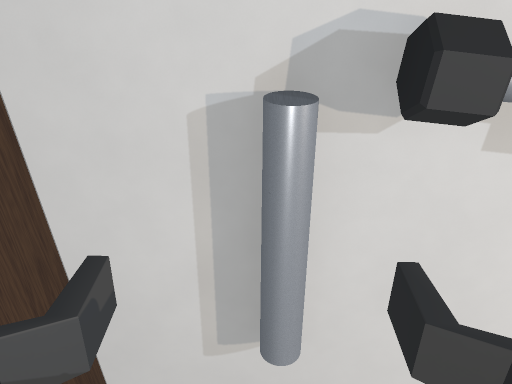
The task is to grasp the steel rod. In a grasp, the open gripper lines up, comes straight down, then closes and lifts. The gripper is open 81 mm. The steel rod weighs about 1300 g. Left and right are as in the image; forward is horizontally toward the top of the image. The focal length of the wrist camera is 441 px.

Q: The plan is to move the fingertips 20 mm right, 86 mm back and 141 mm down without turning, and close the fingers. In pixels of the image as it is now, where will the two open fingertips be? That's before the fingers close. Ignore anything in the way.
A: (225, 246) and (347, 249)

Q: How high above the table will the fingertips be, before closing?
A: 25 mm

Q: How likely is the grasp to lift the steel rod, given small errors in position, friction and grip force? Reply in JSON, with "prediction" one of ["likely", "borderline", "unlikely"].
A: {"prediction": "unlikely"}
